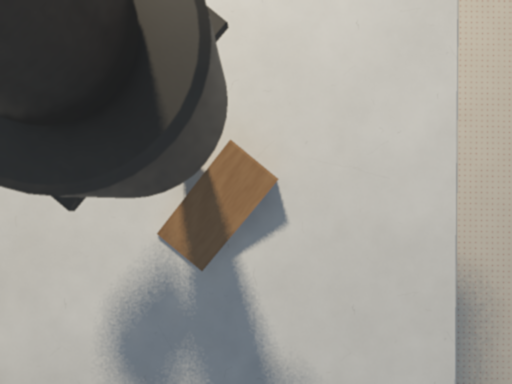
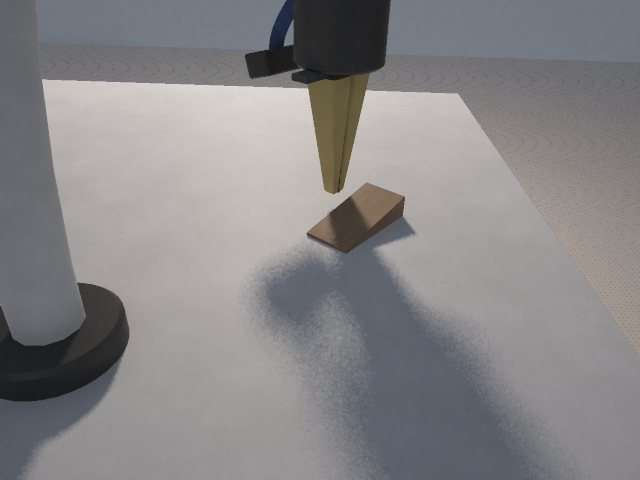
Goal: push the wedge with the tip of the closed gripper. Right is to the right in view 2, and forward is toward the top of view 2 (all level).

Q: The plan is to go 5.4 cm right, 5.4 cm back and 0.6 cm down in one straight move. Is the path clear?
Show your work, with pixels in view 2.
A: Path of the gripper's tip: [333, 190] to [394, 224]
Height above the table: 1.3 cm to 0.7 cm
After 1.6 cm, a finger hits the wedge at [355, 191].
Answer: No.
